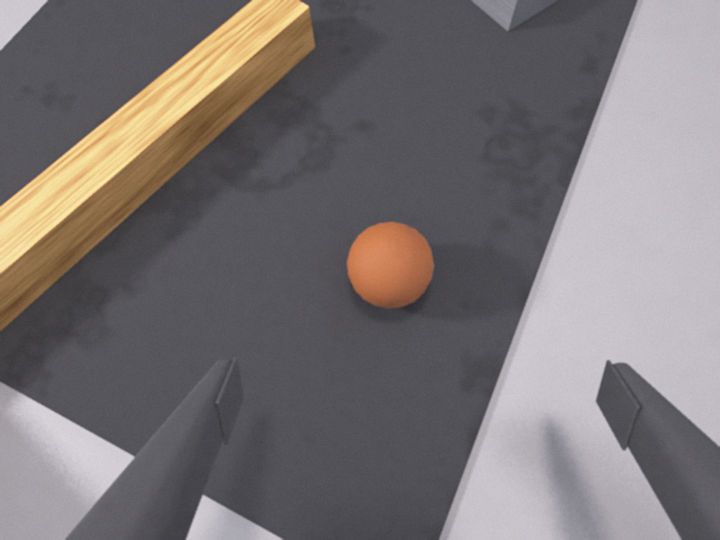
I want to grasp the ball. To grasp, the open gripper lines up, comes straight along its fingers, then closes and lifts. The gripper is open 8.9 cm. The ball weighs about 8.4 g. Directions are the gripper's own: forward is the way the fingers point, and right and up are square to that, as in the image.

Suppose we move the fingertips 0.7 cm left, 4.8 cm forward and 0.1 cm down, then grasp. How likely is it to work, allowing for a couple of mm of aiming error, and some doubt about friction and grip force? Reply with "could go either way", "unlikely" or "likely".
could go either way
